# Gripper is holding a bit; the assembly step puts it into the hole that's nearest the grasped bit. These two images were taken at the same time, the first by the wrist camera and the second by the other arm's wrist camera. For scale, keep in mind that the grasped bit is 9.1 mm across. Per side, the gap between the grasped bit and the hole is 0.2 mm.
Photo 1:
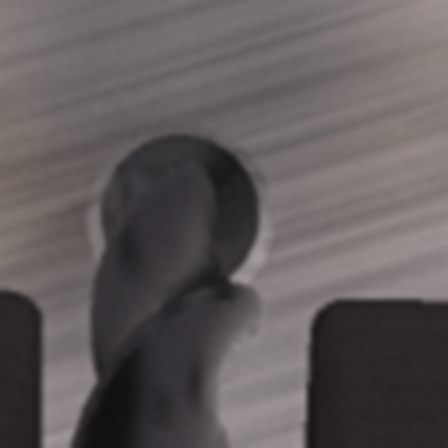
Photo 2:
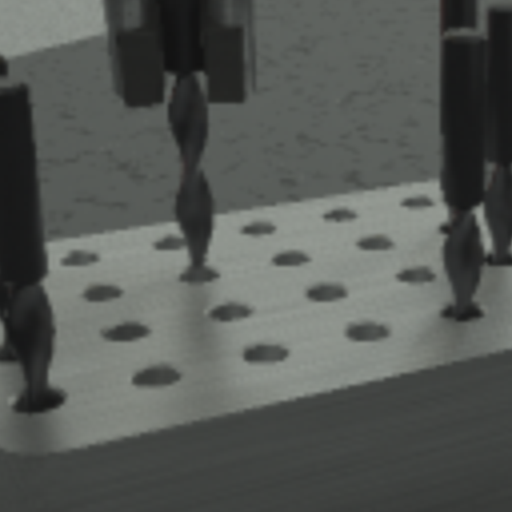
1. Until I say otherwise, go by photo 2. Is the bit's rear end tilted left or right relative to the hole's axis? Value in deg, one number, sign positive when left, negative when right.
0
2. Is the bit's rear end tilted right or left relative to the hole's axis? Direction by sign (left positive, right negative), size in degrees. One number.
0
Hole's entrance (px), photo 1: x=180, y=218
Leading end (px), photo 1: x=180, y=239
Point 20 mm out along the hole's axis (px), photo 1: x=177, y=339
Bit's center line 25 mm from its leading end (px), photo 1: x=175, y=409
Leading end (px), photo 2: x=198, y=261
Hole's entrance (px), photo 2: x=198, y=274
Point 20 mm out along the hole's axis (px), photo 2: x=193, y=194
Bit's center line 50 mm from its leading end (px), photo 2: x=184, y=53
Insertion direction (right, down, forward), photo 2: [0.00, 0.94, 0.34]
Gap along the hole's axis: 3 mm
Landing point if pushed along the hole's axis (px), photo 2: x=198, y=274
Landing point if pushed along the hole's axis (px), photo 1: x=180, y=222
